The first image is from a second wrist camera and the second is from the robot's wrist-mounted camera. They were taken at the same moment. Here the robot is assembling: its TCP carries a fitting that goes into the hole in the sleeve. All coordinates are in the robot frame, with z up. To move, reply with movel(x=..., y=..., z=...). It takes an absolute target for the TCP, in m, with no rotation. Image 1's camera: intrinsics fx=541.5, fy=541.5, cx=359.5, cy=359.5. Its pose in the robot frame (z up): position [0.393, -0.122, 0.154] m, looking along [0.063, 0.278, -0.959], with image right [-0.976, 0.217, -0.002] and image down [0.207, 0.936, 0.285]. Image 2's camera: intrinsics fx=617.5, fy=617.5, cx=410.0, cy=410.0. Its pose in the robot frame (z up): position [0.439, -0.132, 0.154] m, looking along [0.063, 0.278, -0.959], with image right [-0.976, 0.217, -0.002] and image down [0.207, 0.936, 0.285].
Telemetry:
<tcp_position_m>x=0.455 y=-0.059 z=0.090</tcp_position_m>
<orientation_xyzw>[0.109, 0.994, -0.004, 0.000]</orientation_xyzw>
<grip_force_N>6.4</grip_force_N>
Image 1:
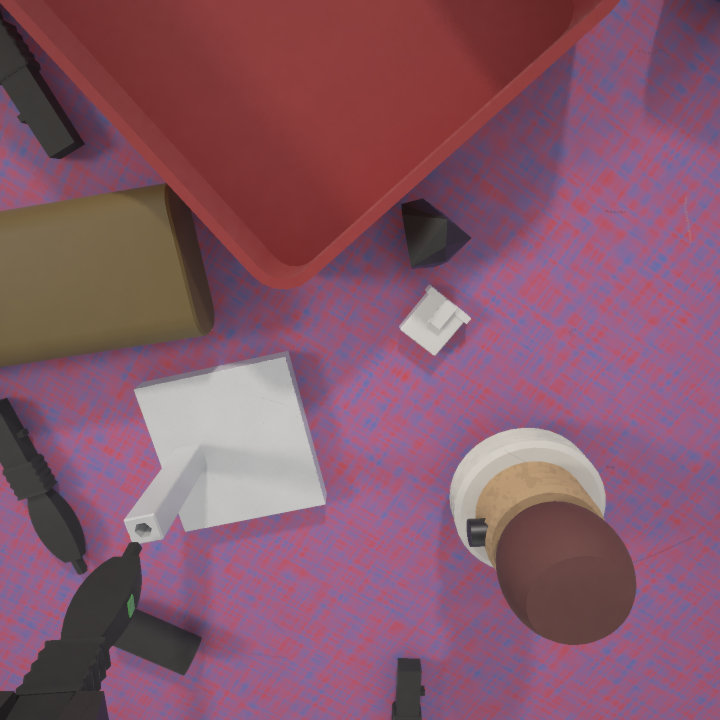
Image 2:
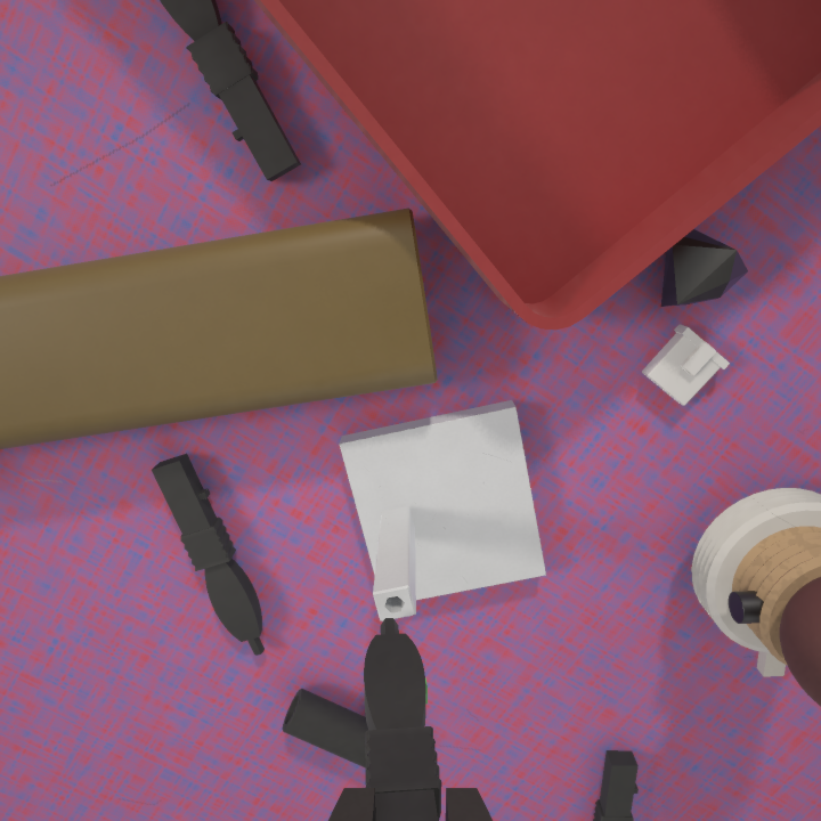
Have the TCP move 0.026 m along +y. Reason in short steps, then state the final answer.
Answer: Now at x=0.455 y=-0.059 z=0.090
Move by x=0.000 y=0.026 z=0.000
x: 0.455 + 0.000 = 0.455
y: -0.059 + 0.026 = -0.033
z: 0.090 + 0.000 = 0.090
Answer: movel(x=0.455, y=-0.033, z=0.090)
